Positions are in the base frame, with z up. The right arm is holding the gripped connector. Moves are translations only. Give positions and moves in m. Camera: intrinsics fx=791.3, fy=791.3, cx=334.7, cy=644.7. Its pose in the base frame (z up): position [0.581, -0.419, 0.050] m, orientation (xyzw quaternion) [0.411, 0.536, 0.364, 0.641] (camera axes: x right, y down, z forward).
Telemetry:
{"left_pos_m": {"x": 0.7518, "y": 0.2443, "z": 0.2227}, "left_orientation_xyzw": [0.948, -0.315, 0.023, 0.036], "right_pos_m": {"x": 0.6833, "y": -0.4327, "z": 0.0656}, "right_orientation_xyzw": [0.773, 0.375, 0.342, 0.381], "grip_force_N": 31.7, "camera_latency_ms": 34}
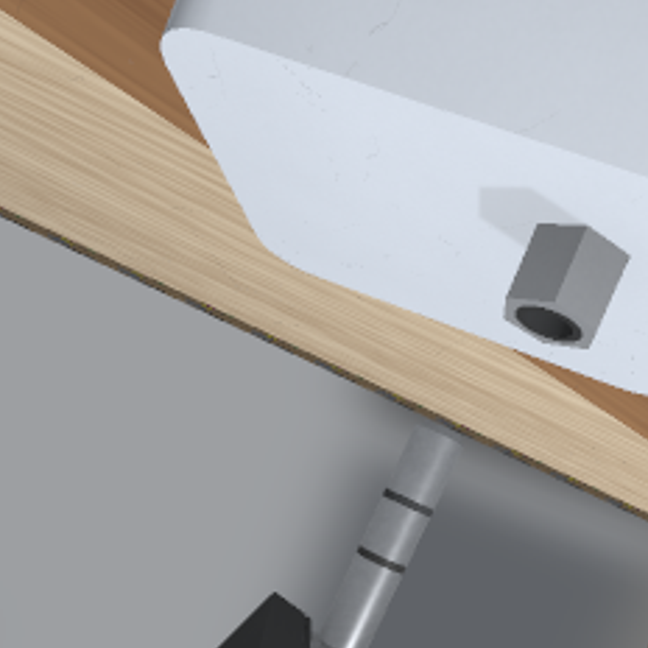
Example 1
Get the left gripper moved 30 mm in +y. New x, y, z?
{"x": 0.7518, "y": 0.2743, "z": 0.2227}

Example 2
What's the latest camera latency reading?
34 ms
